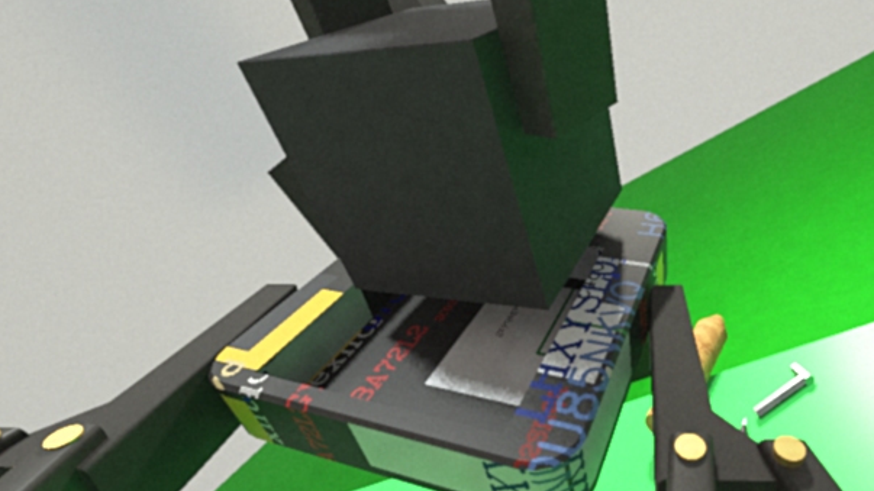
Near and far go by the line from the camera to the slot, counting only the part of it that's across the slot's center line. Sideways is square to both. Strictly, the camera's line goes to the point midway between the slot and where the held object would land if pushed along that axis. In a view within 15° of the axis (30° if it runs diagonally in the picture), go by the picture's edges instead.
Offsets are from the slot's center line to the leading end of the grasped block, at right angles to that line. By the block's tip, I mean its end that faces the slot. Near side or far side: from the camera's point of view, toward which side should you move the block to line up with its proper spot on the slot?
Near side
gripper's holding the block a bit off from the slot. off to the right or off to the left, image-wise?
to the right
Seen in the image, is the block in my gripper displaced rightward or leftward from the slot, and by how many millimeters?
Rightward, 15.2 mm
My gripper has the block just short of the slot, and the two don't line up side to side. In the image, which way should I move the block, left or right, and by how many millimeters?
Left, 15.2 mm
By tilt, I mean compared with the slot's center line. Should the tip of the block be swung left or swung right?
It should be swung left.
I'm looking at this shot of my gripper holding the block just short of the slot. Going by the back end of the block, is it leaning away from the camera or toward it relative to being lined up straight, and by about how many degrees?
Away from the camera, 3°
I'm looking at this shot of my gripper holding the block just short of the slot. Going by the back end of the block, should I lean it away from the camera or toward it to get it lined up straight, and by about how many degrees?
Toward the camera, 3°
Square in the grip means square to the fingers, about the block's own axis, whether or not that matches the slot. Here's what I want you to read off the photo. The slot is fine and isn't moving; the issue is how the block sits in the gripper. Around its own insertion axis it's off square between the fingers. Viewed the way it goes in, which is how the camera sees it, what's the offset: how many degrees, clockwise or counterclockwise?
18 degrees counterclockwise
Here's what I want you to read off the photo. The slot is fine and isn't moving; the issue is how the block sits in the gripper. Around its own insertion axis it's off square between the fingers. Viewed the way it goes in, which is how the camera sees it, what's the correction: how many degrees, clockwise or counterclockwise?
18 degrees clockwise
